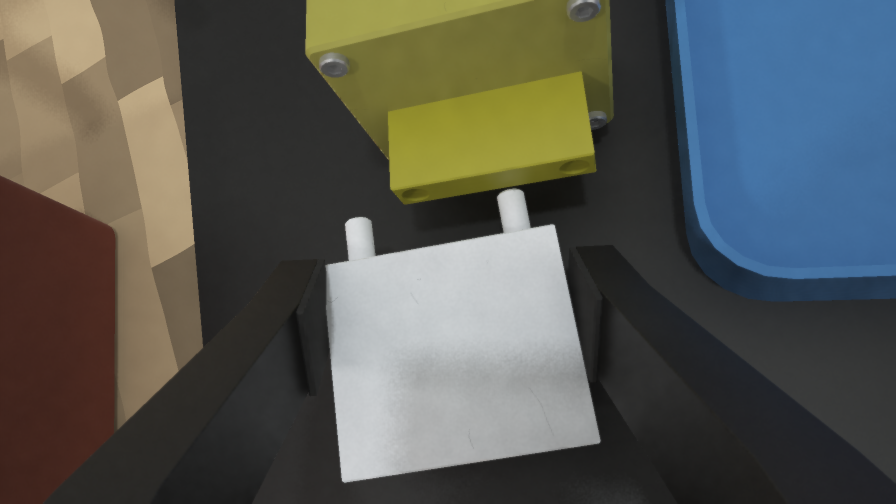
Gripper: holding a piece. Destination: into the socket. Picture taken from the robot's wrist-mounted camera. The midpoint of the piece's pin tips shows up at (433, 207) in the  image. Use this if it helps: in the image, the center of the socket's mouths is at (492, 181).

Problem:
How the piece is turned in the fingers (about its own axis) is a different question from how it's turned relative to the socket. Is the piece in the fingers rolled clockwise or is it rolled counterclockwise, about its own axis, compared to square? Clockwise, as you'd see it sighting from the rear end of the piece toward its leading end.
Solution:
counterclockwise
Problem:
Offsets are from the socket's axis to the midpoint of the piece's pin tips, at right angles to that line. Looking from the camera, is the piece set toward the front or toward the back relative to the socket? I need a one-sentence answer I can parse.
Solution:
It is set toward the back.
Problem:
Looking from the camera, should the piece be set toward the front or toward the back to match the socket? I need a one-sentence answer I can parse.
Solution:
It should be set toward the front.
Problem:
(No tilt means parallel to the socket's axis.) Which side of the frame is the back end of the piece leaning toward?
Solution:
Right
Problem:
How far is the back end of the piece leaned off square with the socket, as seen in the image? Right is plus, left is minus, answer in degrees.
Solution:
5°
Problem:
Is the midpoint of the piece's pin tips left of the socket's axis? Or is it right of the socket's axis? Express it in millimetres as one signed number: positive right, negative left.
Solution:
-15
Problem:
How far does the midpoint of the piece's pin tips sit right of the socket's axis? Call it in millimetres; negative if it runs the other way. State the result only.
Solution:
-15
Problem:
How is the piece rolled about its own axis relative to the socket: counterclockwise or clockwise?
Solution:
clockwise
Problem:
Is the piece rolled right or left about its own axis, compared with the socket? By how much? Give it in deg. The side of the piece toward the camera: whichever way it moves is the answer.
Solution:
right, 8°
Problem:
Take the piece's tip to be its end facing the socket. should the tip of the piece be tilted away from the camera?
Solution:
yes
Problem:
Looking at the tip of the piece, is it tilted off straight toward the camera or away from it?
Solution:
Toward
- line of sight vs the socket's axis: 64°
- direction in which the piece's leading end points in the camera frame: [-0.15, -0.94, 0.29]
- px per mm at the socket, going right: 4.1
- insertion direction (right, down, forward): [-0.06, -0.94, 0.34]
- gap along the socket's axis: 2 mm
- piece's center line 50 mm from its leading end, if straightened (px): (444, 405)
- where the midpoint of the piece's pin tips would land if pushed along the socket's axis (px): (432, 199)
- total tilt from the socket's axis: 6°
